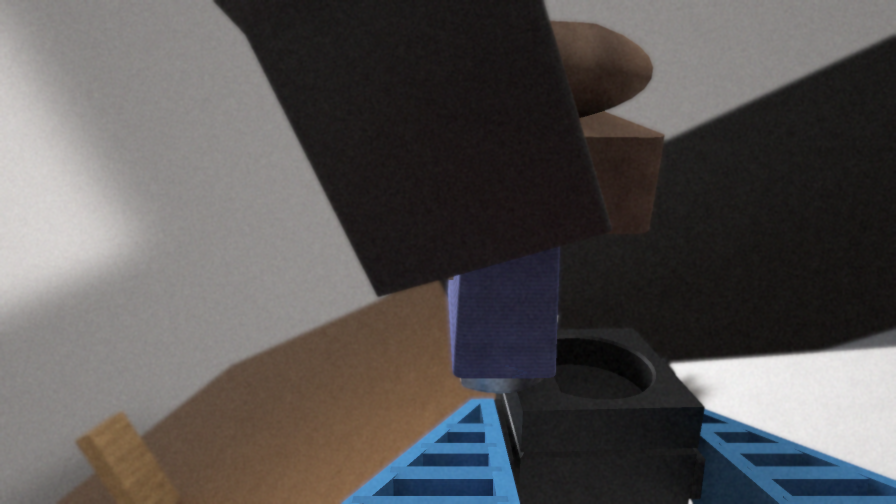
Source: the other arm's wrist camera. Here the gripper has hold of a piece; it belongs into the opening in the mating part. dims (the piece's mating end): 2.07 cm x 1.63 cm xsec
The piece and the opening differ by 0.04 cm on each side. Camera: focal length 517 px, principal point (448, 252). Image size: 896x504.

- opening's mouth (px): (586, 363)
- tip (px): (492, 357)
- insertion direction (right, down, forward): [0.00, 0.96, 0.29]
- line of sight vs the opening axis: 62°
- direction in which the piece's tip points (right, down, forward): [-0.02, 0.93, 0.37]
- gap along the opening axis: 1.0 mm
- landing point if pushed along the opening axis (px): (492, 363)

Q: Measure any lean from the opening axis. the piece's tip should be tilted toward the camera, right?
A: yes

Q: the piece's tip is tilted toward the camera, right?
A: no

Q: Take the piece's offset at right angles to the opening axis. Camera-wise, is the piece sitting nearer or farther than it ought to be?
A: nearer

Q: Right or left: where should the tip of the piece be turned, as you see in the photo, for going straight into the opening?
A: right

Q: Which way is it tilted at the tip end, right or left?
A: left
